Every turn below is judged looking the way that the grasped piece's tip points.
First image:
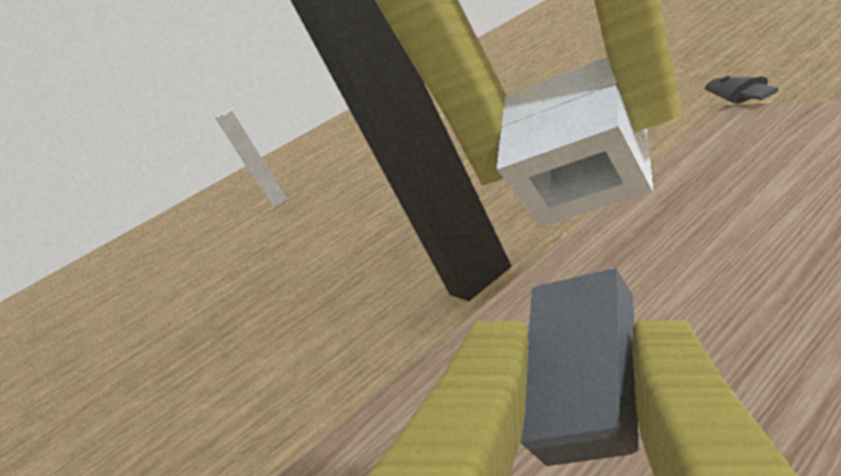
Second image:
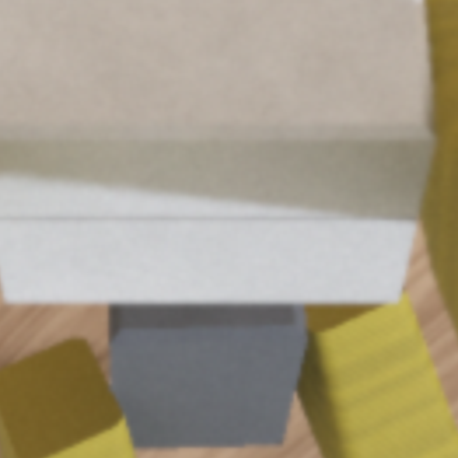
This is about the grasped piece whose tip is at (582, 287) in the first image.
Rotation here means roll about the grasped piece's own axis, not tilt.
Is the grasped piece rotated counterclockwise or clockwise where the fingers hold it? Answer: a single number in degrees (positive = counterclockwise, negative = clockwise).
+22
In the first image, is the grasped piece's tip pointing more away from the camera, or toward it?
Away
